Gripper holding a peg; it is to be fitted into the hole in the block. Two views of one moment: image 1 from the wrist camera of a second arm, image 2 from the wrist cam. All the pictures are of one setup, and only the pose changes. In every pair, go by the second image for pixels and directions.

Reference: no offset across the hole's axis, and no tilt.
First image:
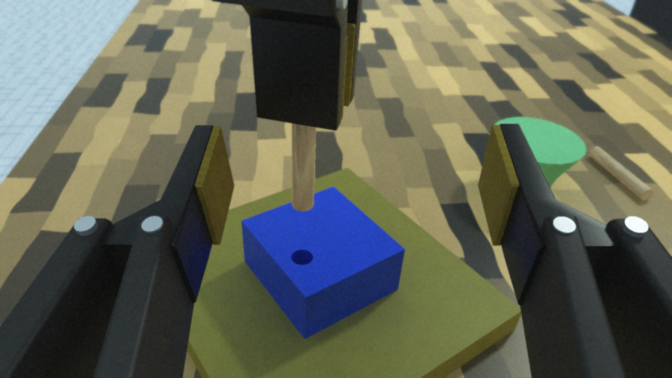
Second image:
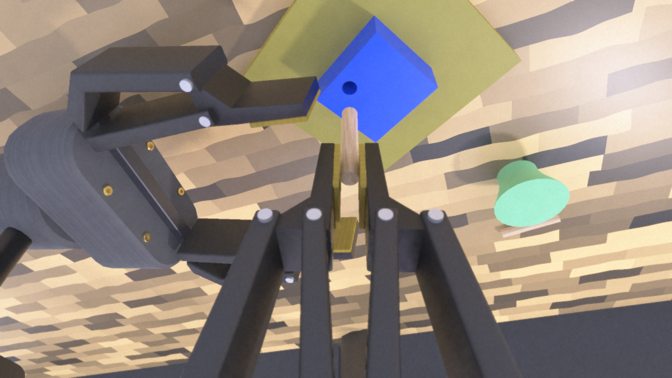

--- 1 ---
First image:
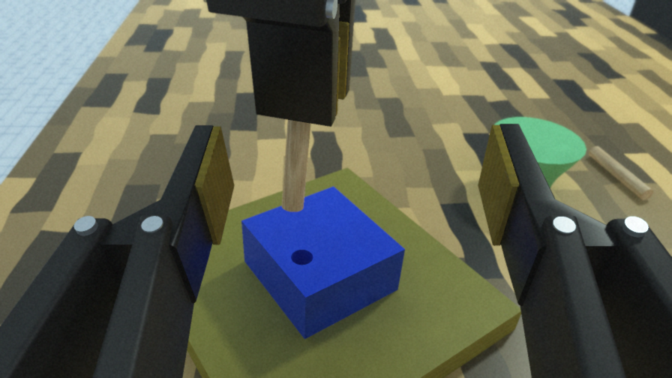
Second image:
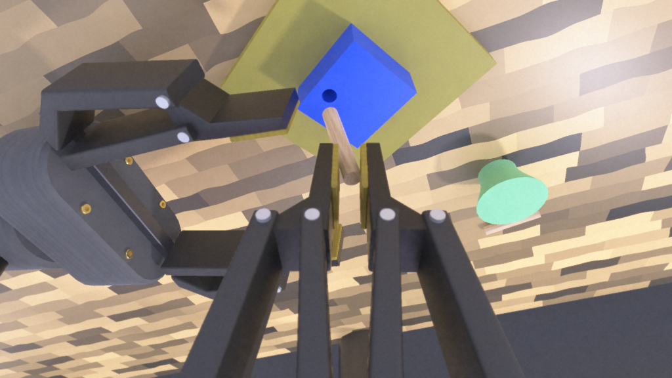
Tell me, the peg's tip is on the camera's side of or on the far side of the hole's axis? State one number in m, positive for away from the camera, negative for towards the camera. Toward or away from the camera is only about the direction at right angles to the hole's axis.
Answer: -0.0036
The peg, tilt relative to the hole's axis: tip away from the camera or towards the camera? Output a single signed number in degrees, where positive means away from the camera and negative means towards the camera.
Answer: -1
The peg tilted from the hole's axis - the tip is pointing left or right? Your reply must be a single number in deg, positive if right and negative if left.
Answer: -10
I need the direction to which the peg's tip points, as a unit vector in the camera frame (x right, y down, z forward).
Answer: [-0.21, -0.69, 0.69]

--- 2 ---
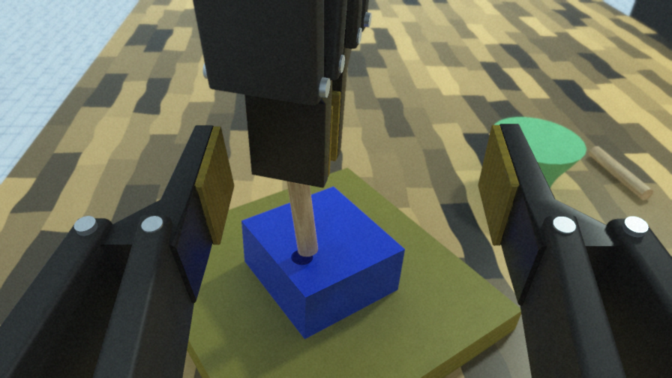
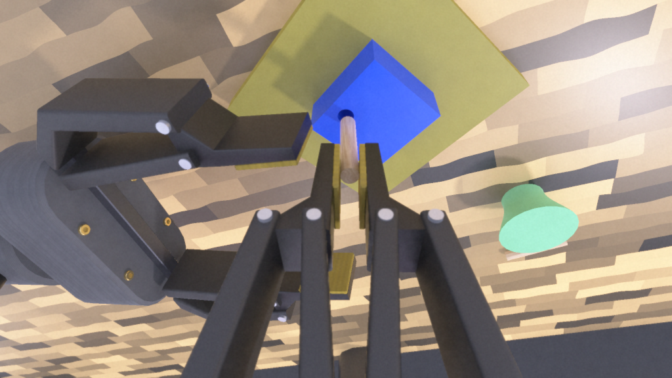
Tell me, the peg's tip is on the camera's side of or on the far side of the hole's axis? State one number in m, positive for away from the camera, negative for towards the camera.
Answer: 0.0019
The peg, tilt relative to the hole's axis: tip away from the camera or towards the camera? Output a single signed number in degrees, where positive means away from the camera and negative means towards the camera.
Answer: 8
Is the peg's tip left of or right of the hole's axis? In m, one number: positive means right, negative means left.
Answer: 0.0010
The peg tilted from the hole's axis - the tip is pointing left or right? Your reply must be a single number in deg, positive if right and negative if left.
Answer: -1
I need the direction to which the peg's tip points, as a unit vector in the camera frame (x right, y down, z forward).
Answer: [0.01, -0.59, 0.81]
